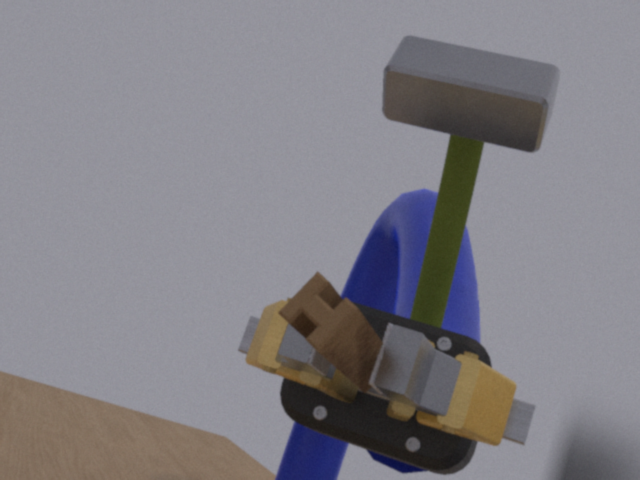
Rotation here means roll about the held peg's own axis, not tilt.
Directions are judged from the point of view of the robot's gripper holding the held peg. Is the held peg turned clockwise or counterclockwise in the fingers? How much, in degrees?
Counterclockwise, 25°
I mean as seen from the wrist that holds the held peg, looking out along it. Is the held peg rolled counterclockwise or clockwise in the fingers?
Counterclockwise
